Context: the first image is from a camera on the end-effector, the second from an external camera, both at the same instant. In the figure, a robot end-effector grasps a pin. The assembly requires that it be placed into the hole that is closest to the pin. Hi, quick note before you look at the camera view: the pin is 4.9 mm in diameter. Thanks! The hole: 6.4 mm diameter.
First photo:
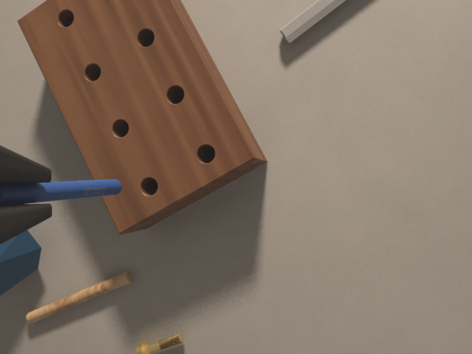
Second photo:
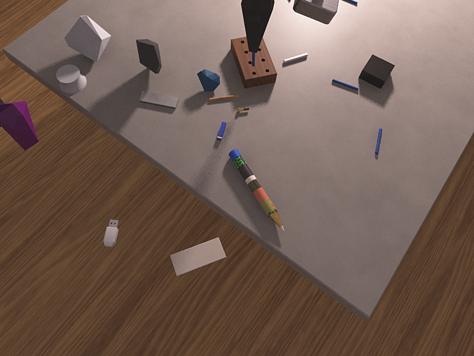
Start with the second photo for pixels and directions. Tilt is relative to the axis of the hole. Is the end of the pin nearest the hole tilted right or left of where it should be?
right
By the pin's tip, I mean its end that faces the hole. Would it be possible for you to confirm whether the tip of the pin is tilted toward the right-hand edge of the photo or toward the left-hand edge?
It is tilted toward the right-hand edge.
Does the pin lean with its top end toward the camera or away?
toward
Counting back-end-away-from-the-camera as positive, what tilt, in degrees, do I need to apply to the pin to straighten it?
2 degrees
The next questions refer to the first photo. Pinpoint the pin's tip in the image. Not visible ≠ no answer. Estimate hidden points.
[115, 186]
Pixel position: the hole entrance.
[149, 186]
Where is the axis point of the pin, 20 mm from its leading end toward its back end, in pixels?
[75, 189]
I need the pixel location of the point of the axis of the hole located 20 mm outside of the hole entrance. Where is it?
[122, 186]
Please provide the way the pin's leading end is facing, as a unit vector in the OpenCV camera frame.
[0.28, -0.01, 0.96]
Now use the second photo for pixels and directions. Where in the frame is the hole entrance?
[254, 73]
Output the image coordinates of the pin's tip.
[253, 65]
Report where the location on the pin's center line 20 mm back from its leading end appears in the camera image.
[253, 57]
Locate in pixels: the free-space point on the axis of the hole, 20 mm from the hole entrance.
[255, 65]
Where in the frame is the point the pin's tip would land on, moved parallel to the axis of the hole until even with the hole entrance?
[252, 73]
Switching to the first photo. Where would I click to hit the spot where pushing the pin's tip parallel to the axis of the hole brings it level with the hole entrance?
[141, 186]
